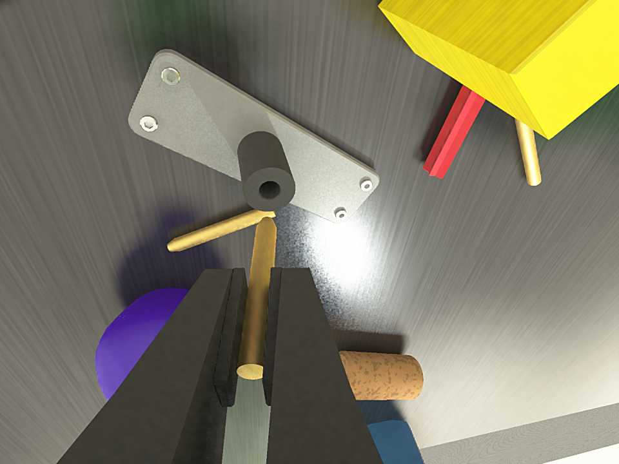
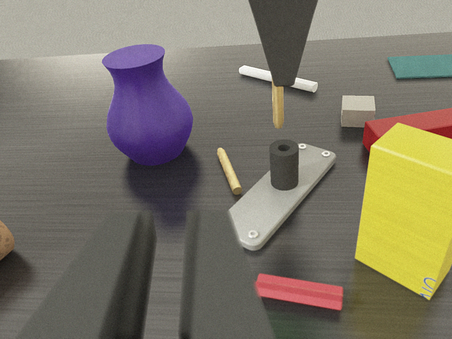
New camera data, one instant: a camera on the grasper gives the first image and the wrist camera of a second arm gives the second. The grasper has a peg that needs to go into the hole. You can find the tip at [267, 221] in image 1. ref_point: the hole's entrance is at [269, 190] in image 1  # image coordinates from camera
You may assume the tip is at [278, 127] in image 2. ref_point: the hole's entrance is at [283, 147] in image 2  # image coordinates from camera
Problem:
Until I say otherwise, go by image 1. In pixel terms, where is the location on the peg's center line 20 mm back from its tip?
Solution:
[261, 276]
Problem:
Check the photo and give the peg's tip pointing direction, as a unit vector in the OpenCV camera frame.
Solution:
[-0.03, -0.65, 0.76]
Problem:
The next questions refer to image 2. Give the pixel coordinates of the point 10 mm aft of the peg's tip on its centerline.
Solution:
[278, 108]
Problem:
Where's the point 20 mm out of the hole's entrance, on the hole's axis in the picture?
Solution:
[283, 113]
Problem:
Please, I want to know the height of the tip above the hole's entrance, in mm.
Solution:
10.9
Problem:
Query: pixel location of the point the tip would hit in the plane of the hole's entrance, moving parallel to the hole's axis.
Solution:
[279, 145]
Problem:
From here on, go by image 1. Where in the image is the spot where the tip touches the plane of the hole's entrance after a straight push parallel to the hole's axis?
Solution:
[262, 198]
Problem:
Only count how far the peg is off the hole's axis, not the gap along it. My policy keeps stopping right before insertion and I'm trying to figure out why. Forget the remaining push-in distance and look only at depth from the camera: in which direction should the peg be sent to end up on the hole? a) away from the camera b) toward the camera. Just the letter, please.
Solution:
b
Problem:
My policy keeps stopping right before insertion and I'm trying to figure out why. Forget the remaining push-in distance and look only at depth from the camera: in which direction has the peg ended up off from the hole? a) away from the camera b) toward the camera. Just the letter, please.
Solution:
a
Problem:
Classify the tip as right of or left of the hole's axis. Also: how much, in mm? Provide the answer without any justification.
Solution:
2.6 mm left
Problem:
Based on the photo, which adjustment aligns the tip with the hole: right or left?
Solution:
right
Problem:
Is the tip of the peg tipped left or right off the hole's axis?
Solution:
right
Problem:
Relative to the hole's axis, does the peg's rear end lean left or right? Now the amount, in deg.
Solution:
11° left
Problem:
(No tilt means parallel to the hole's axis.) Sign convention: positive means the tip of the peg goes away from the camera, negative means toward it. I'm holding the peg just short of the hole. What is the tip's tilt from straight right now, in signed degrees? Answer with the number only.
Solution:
2
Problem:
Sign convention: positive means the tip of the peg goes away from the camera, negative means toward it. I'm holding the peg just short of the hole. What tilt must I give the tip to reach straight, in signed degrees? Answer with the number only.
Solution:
-2
